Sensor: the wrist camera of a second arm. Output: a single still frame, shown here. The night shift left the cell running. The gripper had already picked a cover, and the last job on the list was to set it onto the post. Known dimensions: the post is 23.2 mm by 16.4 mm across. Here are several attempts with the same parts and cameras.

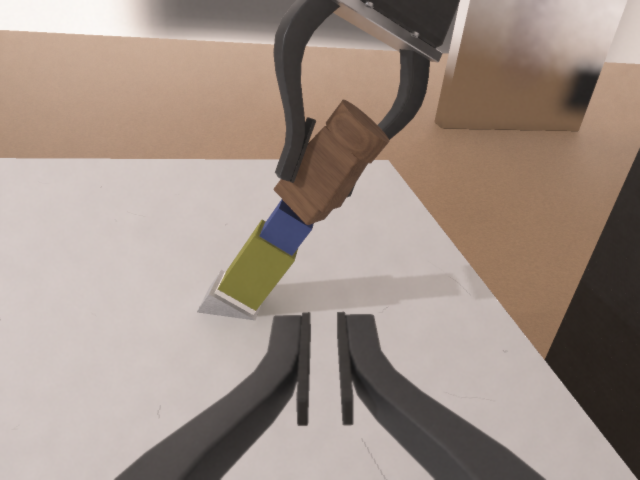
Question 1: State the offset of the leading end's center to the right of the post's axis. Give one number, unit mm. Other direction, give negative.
-1.9
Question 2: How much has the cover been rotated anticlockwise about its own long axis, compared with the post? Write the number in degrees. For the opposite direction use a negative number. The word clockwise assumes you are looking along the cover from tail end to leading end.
-27
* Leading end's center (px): (299, 204)
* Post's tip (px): (297, 212)

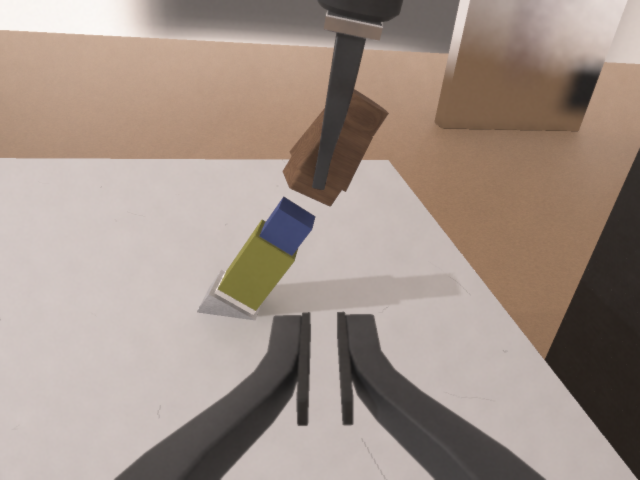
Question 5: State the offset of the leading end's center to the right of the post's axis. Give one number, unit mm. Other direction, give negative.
-4.0
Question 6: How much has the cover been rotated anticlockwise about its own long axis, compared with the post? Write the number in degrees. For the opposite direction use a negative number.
19
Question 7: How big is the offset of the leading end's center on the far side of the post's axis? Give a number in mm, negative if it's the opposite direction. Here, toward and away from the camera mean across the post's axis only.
10.1
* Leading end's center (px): (306, 189)
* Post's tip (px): (297, 212)

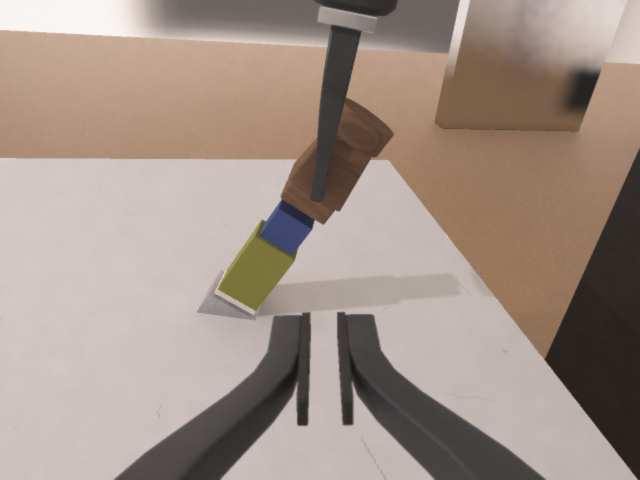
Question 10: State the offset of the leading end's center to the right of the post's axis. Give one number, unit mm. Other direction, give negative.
0.0
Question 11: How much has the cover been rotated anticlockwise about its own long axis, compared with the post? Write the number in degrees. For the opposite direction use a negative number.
0
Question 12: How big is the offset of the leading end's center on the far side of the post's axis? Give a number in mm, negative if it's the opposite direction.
0.0
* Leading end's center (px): (304, 202)
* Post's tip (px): (297, 212)

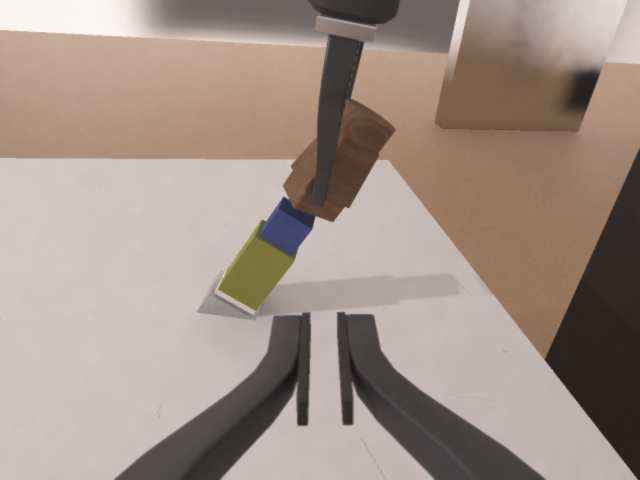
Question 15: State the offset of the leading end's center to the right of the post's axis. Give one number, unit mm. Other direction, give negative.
1.8
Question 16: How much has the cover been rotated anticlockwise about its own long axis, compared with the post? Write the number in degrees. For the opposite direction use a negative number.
27
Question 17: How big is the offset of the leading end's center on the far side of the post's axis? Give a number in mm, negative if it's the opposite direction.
-1.5
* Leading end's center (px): (307, 203)
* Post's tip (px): (297, 212)

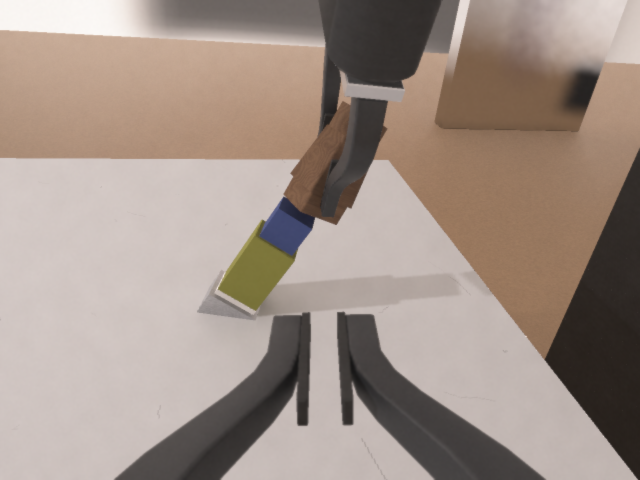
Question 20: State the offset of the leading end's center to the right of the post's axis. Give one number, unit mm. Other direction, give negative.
4.9
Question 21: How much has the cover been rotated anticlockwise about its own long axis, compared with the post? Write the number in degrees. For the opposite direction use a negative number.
32
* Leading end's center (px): (310, 209)
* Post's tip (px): (297, 212)

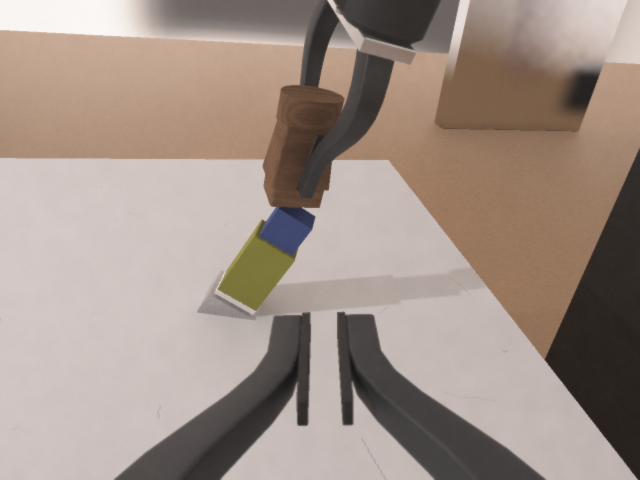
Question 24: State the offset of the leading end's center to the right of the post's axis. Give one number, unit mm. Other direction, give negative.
-8.5
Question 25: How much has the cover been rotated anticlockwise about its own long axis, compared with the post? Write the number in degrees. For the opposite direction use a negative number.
24
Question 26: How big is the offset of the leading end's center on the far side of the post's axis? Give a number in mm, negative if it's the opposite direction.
0.2
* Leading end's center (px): (291, 196)
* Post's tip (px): (297, 212)

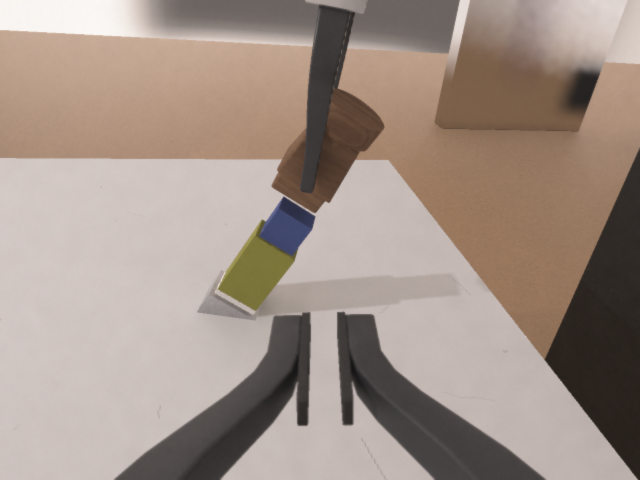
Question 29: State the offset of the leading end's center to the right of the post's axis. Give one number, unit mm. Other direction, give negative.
-7.7
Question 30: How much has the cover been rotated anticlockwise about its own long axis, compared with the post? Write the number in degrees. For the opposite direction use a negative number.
0
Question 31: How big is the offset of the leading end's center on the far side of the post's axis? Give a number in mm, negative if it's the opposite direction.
1.3
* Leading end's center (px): (298, 188)
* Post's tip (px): (297, 212)

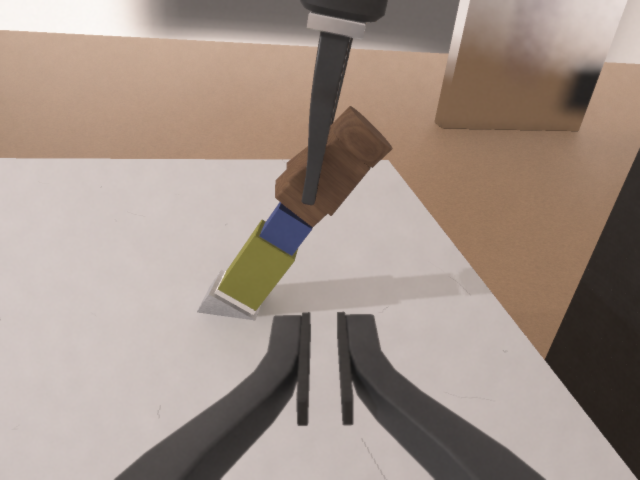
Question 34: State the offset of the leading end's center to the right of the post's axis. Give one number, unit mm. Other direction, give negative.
-4.8
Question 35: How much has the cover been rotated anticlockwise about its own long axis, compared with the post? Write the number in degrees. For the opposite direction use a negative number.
9
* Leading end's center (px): (294, 203)
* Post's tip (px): (297, 212)
